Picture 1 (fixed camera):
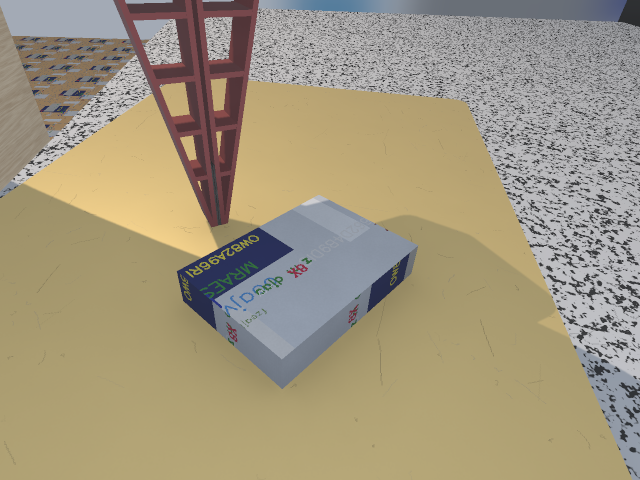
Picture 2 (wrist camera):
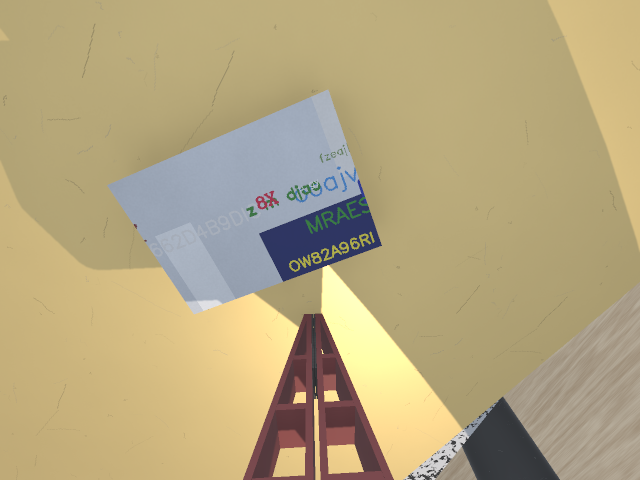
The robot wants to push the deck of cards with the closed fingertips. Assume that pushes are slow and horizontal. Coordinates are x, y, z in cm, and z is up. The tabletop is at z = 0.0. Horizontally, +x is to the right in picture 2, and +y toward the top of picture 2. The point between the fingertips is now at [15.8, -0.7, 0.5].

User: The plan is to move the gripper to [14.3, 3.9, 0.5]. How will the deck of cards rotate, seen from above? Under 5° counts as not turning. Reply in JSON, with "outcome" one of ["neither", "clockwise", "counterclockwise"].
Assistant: {"outcome": "neither"}
